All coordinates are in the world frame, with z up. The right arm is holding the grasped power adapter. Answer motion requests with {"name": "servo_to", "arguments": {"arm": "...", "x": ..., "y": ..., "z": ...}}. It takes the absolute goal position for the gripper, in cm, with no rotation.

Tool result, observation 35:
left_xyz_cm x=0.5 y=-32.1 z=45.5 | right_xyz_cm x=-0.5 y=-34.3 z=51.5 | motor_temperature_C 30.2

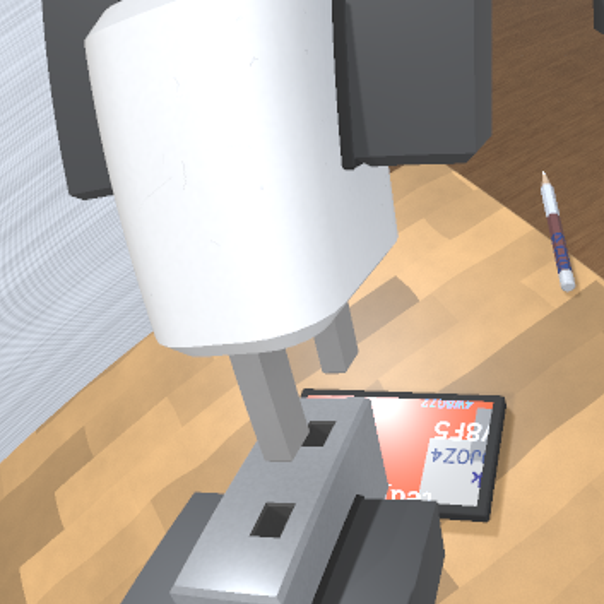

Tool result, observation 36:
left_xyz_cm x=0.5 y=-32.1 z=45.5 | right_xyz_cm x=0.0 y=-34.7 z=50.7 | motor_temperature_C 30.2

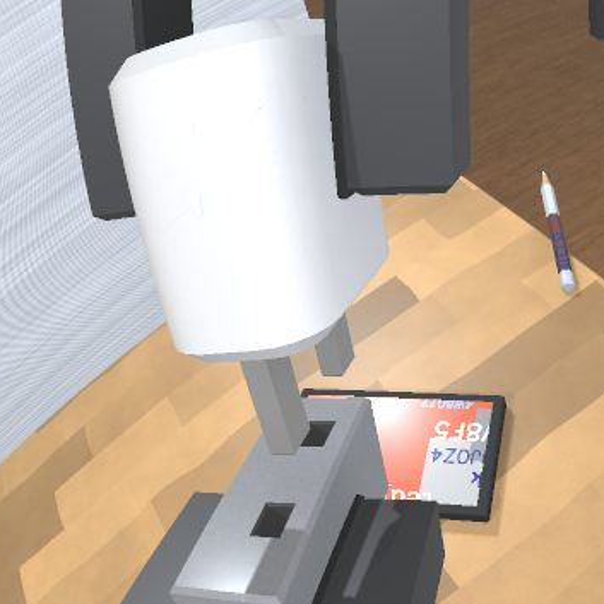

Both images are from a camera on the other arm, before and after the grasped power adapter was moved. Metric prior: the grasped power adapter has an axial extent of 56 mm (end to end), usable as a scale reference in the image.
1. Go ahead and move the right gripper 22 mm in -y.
{"name": "servo_to", "arguments": {"arm": "right", "x": 0.0, "y": -36.9, "z": 50.7}}

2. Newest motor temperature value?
30.2 C
